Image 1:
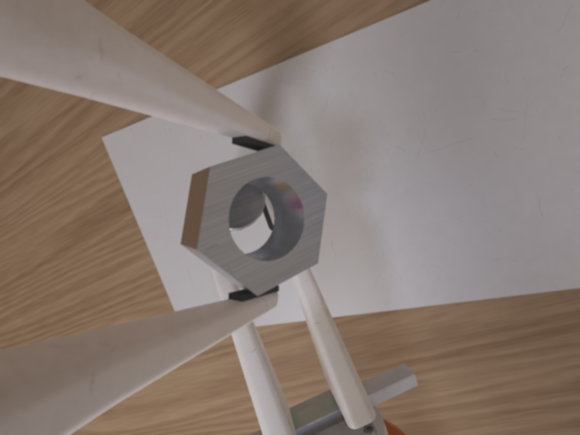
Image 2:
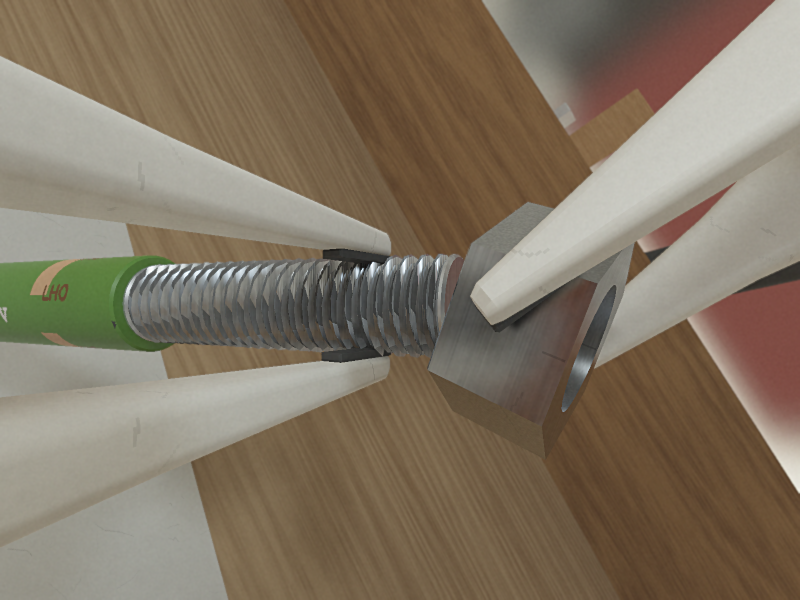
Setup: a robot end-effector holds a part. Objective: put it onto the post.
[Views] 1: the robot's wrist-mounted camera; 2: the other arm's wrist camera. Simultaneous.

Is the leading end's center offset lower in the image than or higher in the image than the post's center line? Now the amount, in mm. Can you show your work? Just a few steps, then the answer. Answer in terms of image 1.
Leading end at (242, 218), post at (233, 198)
Gap along the axis ≈ 6.6 mm
Pushed straight on, it lands at (242, 217)
Its miss has a component of 19.2 px down in the image
Scale that way ≈ 3.3 px/mm
Offset = 19.2 / 3.3 = 5.8 mm
Answer: Lower, 5.8 mm

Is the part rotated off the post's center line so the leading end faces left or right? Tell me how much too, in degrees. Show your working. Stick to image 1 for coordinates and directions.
Leading end at (242, 218)
10 mm back along its center line: (256, 218)
If it were straight, that would be at (243, 219)
The difference has a component of 14.0 px right
At about 3.91 px/mm, that's 14.0 / 3.91 = 3.6 mm
Its rear end leans asin(3.6 / 10) = 21° that way, so its leading end points left
Answer: Left, 21 degrees

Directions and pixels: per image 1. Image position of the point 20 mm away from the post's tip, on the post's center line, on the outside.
(232, 195)

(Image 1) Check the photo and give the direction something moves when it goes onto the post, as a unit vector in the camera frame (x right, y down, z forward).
[-0.15, -0.02, 0.99]

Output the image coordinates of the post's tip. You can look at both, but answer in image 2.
(460, 306)

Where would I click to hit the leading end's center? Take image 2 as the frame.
(487, 309)

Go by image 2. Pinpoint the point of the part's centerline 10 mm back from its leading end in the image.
(544, 331)

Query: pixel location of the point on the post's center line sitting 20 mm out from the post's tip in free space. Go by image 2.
(575, 307)

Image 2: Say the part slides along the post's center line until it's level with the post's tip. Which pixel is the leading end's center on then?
(449, 308)

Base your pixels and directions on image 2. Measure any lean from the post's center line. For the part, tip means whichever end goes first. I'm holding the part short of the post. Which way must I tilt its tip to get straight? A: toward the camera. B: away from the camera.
A

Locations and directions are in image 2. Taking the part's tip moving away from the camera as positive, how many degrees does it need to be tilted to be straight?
-7°

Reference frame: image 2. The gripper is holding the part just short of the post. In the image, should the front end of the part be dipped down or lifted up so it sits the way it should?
down
